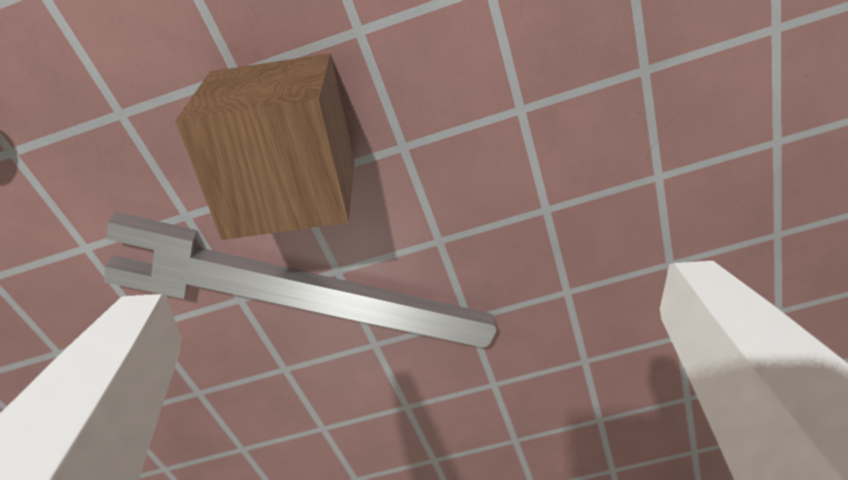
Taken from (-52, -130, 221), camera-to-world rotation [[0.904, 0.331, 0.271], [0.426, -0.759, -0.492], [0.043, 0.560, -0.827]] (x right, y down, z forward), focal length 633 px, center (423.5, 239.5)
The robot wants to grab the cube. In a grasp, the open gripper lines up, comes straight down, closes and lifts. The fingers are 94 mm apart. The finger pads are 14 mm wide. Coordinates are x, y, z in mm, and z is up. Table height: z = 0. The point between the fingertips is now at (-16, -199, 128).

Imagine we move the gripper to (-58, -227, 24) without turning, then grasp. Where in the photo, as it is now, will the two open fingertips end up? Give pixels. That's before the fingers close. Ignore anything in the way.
(115, 128) and (401, 112)

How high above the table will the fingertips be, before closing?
24 mm

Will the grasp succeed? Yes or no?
Yes

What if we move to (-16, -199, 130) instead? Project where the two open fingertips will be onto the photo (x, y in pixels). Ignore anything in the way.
(170, 325) and (669, 295)

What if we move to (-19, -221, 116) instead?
(154, 346) and (576, 320)

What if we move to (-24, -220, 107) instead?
(146, 310) and (553, 285)

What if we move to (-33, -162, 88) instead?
(187, 35) and (640, 10)

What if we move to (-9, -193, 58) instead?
(275, 145) and (610, 126)

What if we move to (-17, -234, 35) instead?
(226, 206) and (504, 190)

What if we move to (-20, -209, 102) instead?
(180, 265) and (587, 241)

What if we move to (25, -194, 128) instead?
(383, 358) and (839, 330)
